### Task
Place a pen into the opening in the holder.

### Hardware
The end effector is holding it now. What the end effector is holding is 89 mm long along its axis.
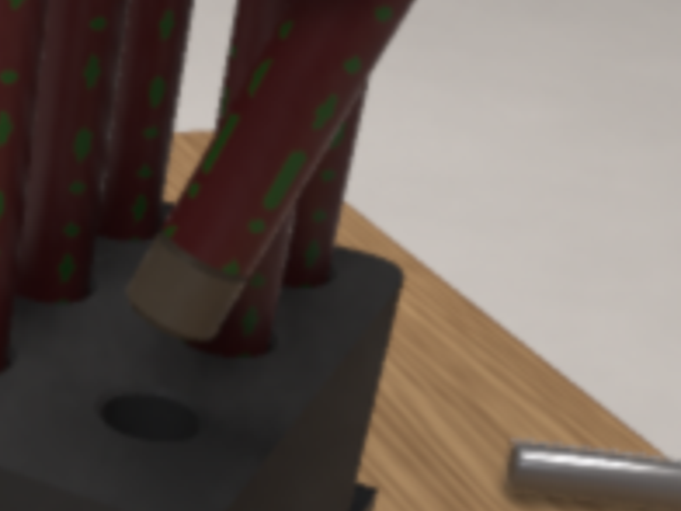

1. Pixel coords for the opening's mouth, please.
[151, 412]

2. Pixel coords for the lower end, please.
[165, 319]

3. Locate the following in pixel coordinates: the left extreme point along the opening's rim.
[101, 404]

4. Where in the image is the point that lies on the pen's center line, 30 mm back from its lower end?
[311, 70]

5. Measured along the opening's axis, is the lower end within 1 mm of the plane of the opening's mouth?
No

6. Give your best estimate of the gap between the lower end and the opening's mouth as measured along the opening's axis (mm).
11.2 mm

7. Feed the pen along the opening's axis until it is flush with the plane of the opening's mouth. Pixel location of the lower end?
[151, 409]

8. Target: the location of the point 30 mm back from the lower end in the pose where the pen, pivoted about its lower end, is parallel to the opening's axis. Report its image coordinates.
[209, 50]

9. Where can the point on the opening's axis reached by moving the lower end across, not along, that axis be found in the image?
[166, 322]

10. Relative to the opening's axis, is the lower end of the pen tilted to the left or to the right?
Left

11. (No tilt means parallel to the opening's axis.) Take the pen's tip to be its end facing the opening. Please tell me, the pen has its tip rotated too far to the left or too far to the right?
Too far to the left.

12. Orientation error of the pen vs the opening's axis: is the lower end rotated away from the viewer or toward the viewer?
Toward

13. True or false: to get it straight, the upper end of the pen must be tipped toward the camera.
True
